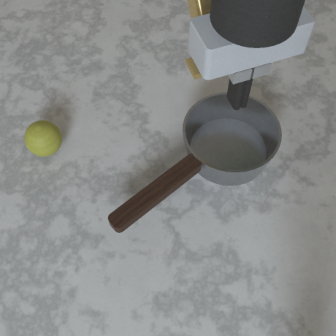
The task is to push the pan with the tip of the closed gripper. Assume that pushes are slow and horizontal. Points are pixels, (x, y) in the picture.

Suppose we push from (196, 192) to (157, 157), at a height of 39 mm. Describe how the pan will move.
It slides, and turns clockwise by about 30° (seen from above).
